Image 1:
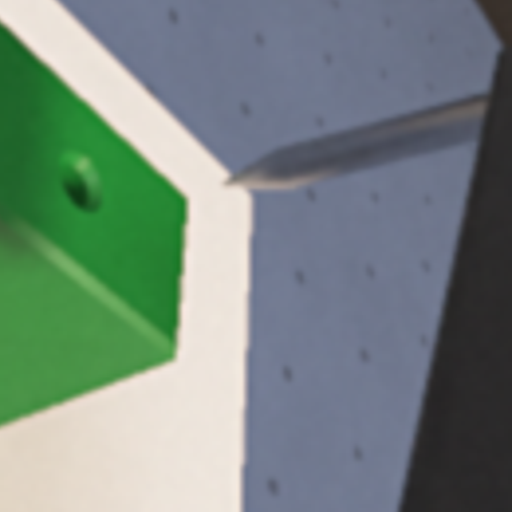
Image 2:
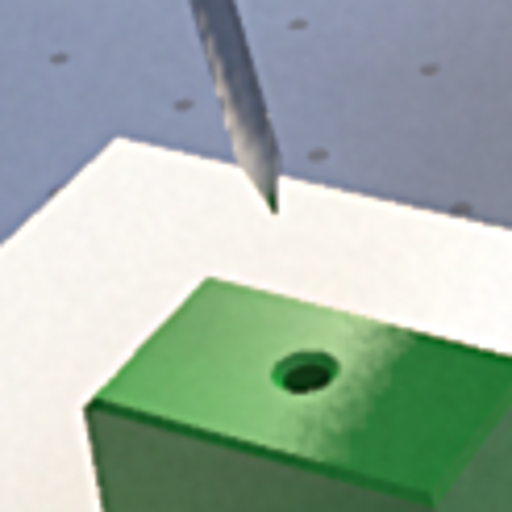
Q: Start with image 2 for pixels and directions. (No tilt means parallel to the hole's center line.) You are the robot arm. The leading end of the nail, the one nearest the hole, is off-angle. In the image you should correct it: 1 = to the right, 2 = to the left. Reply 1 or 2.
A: 2

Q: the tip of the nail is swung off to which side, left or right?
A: right

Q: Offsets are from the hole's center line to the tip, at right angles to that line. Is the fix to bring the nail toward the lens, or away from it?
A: Toward the lens, 7.0 mm.

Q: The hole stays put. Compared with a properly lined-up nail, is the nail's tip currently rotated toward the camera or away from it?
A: The tip is rotated 7° toward the camera.

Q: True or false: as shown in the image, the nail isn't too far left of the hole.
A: False

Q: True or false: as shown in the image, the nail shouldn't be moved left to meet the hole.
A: True

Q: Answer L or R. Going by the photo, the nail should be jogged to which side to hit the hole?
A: R
